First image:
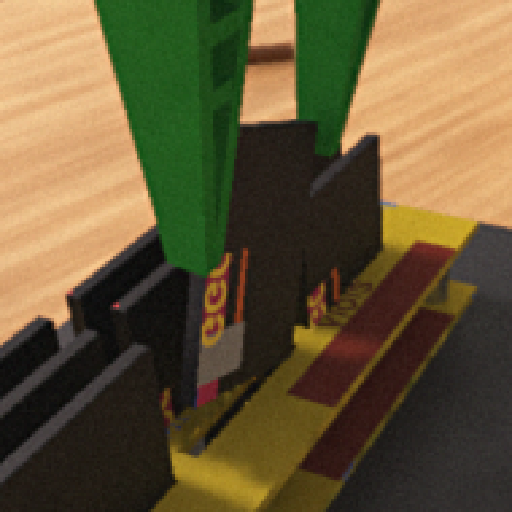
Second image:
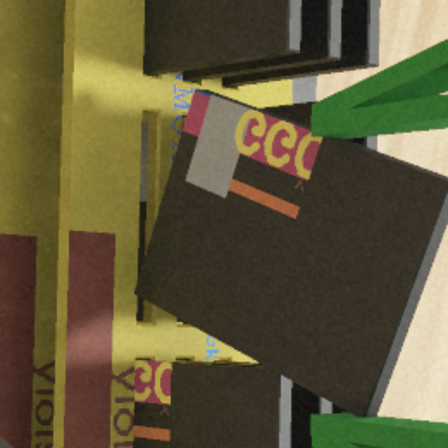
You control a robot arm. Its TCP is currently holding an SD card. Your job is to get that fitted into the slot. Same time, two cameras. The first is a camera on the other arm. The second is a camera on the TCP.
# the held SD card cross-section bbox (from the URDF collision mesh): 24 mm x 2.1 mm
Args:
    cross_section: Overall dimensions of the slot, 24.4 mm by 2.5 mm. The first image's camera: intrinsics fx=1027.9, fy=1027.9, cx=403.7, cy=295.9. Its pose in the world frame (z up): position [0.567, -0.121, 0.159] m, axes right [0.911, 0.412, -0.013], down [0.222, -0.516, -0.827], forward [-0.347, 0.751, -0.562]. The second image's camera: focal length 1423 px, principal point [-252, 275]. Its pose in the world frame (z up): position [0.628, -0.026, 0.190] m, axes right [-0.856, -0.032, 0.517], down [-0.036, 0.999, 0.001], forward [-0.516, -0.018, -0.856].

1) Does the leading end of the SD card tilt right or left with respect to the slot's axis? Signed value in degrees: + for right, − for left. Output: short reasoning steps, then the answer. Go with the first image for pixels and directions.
Leading end at [239, 380]
30 mm back along its center line: [264, 140]
If it were straight, that would be at [211, 163]
The difference has a component of 57.6 px right
At about 8.96 px/mm, that's 57.6 / 8.96 = 6.4 mm
Its rear end leans asin(6.4 / 30) = 12° that way, so its leading end points left
=> -12
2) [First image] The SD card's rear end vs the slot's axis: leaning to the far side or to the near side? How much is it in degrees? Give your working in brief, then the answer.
If it were straight, the SD card would be seen about 52° from end-on
It's seen about 70° from end-on
Its rear end leans 70 - 52 = 18° to the far side, so its leading end points to the near side
=> 18 deg to the far side
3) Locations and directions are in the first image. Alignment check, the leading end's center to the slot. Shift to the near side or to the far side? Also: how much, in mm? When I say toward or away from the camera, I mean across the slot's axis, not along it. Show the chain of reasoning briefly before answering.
The first image: leading end at [239, 380], slot at [242, 393]
The second image: leading end at [169, 193], slot at [148, 216]
Let g be the gap along the axis, d the offset away from the first image's camera, and s the offset to the right in the first image
s ≈ -0.1 mm
In the first image it looks 1.7 mm out along the axis: 0.78 g + 0.63 d = 1.7
In the second image it looks -2.5 mm across the axis (down is positive): 0.85 d + 0.52 s = -2.5
Solving: g = 4.5 mm, d = -2.9 mm
=> 2.9 mm to the far side
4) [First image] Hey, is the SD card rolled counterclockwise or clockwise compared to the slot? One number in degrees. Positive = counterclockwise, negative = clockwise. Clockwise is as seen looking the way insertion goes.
2
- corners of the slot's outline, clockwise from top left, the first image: [281, 339], [296, 343], [197, 455], [179, 450]
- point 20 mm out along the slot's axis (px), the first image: [225, 262]
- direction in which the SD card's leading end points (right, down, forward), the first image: [-0.13, 0.96, 0.24]
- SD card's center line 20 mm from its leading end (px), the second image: [311, 258]
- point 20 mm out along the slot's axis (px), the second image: [296, 210]
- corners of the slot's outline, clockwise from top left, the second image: [143, 109], [159, 111], [153, 323], [138, 323]
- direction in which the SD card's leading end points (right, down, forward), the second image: [-0.47, -0.37, 0.80]
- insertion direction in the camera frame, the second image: [-0.52, 0.00, 0.86]
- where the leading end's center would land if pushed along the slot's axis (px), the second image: [139, 195]
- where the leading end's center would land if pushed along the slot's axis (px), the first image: [243, 407]
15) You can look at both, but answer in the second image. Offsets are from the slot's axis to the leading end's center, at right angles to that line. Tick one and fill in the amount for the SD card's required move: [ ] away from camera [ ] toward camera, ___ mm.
Away from camera, 1.4 mm
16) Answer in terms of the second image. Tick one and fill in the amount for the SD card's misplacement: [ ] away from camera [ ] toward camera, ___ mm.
Toward camera, 1.4 mm
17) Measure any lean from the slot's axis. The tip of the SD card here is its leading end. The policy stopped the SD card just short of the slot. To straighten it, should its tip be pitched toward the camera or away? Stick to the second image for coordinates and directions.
Its tip should be pitched toward the camera.
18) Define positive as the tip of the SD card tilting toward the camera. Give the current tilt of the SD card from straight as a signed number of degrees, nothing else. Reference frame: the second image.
-2
